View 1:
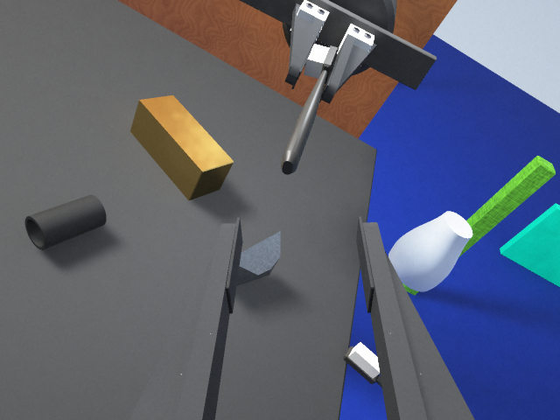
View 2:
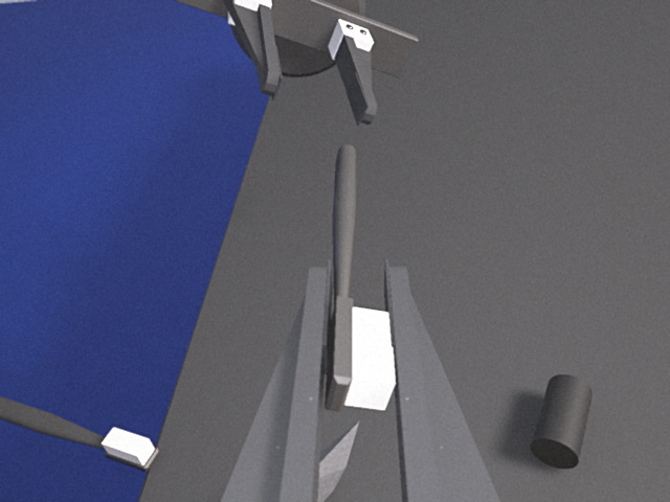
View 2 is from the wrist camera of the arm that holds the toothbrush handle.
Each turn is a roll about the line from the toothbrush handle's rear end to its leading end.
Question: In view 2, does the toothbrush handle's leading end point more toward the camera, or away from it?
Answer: Away

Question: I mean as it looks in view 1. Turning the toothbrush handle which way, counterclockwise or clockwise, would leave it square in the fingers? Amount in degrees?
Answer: 12 degrees clockwise

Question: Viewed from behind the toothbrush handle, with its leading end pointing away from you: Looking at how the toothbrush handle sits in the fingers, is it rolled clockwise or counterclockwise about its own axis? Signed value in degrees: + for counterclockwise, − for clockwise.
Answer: -12
